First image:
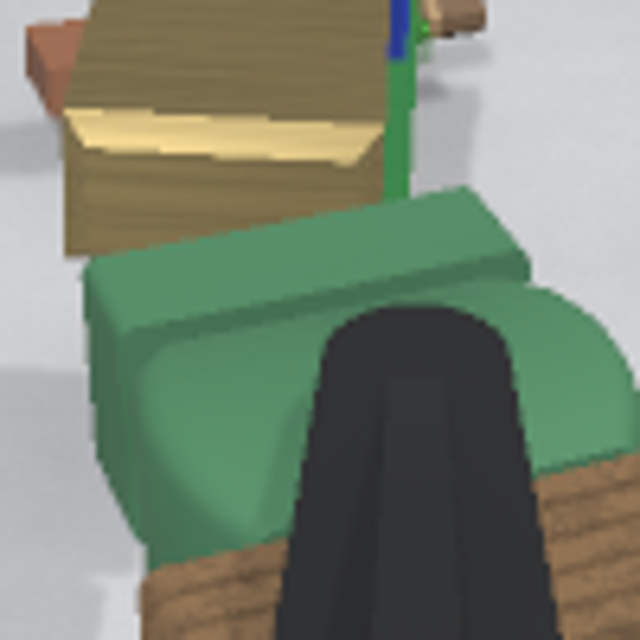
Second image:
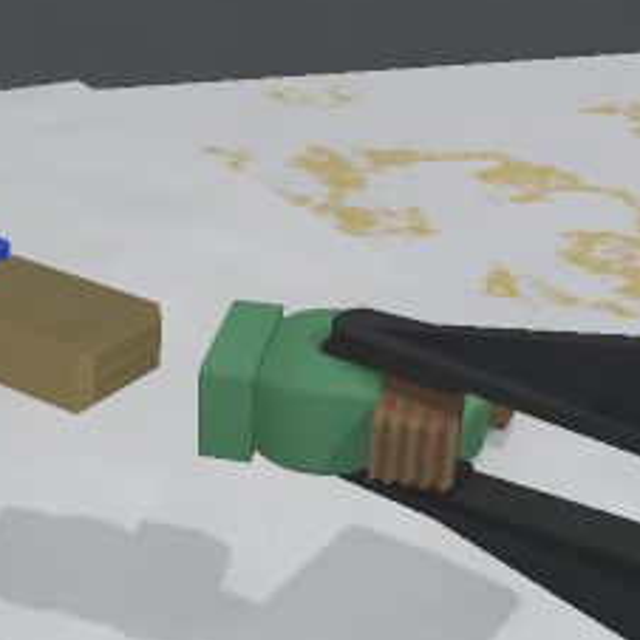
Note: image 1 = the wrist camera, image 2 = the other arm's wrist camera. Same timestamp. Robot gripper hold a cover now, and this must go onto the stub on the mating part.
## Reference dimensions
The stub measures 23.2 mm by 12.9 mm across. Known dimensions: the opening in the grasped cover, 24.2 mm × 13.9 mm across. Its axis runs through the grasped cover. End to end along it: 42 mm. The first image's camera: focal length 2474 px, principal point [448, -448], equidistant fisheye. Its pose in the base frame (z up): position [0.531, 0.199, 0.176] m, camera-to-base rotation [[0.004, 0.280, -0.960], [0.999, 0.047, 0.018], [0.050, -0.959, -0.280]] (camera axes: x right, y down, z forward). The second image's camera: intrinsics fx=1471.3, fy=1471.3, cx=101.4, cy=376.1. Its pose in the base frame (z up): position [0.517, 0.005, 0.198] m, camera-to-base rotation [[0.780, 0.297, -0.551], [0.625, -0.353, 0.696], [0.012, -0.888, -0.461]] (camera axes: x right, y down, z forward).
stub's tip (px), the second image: [127, 361]
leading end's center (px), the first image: [285, 326]
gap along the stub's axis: 14.9 mm

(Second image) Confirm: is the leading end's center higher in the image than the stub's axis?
yes

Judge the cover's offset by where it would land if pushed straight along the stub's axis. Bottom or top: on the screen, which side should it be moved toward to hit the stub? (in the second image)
bottom

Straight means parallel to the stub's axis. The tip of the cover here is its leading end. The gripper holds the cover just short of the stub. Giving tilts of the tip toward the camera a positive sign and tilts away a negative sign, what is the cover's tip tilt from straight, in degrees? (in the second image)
+18°

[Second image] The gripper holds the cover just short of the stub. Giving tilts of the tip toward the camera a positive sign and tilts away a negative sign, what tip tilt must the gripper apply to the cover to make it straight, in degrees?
-18°
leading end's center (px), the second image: [216, 375]
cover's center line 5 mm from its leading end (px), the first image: [310, 366]
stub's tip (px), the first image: [219, 208]
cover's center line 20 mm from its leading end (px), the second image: [332, 390]

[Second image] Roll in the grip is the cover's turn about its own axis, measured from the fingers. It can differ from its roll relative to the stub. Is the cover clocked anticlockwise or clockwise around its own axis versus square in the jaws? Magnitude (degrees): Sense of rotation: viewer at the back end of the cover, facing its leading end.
0°
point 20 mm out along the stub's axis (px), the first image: [195, 367]
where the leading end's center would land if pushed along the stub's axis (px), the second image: [147, 350]

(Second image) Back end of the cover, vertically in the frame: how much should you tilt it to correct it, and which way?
12°, down

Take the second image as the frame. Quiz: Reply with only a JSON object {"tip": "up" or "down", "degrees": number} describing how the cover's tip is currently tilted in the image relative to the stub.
{"tip": "down", "degrees": 12}
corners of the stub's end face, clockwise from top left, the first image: [85, 147], [355, 162], [351, 267], [87, 252]
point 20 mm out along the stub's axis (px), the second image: [222, 396]

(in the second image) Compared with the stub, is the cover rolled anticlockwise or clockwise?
anticlockwise

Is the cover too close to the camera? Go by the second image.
No.

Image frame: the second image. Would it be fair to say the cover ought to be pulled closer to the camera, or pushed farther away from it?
pulled
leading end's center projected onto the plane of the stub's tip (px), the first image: [296, 211]

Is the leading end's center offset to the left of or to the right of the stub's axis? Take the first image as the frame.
right

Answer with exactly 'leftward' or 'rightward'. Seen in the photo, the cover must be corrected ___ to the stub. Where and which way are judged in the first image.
leftward

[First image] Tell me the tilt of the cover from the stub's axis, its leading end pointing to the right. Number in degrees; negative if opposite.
-22

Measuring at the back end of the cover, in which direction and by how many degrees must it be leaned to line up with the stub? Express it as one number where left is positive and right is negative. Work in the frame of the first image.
+22°
